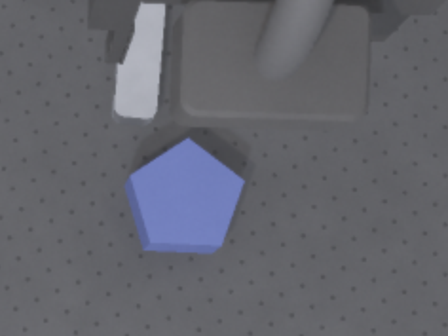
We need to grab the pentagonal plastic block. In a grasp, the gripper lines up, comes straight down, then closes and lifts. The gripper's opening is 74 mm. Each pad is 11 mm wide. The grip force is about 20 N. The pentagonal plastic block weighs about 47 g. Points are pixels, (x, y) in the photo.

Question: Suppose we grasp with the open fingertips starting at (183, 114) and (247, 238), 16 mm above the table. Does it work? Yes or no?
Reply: No
